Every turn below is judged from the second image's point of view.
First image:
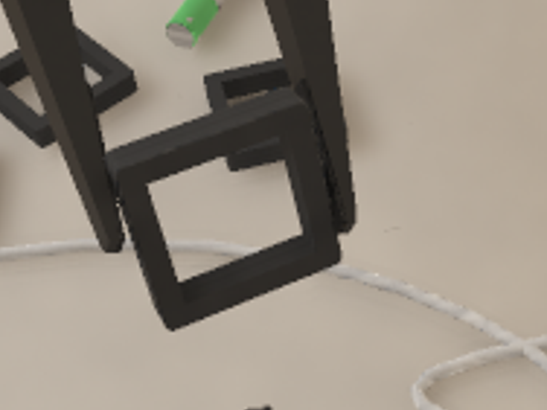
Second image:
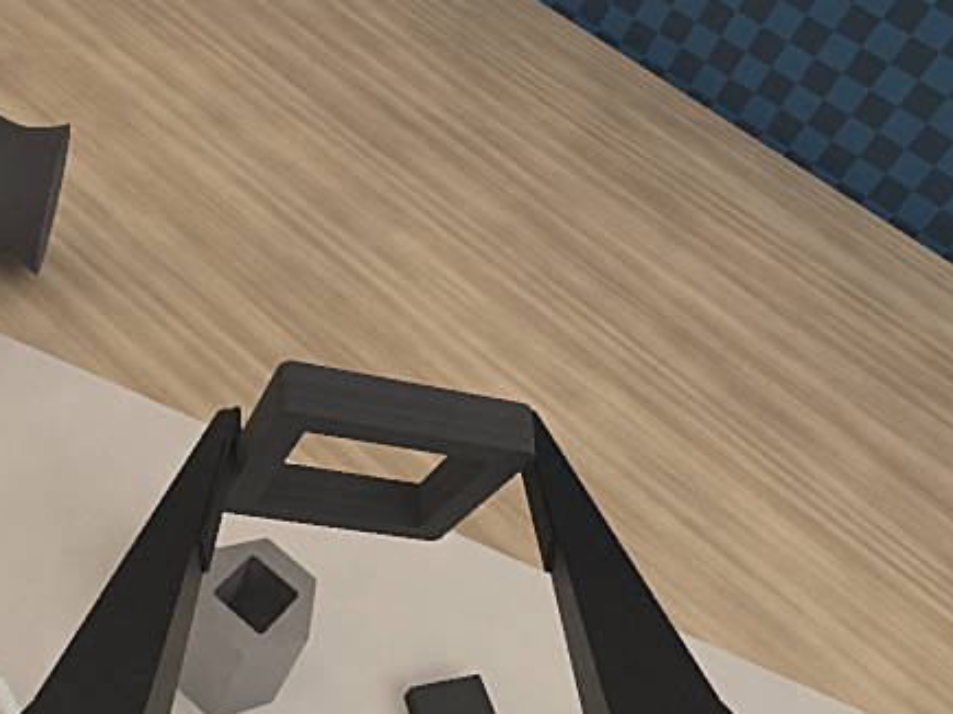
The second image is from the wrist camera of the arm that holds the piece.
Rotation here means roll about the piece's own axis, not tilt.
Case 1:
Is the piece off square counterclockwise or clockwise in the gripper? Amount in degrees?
Clockwise, 20°
